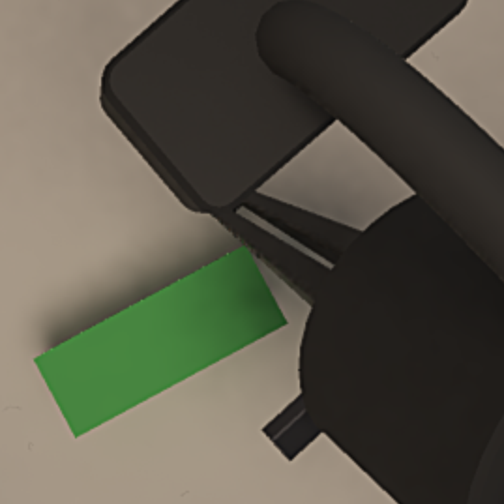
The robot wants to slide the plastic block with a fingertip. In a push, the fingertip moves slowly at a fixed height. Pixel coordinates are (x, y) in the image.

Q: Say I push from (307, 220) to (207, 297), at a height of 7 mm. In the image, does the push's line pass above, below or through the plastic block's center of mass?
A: Through it

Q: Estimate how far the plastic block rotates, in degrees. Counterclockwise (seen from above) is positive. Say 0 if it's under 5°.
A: 0
